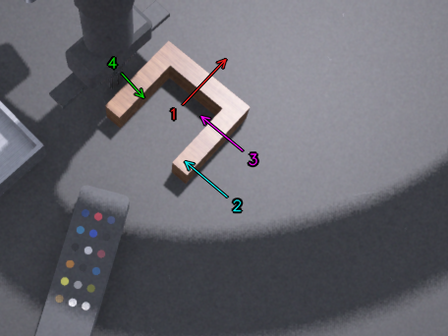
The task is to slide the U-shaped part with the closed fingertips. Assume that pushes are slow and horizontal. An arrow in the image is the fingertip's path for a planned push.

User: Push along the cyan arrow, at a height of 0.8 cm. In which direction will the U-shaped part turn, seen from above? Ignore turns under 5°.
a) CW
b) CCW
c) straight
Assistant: a
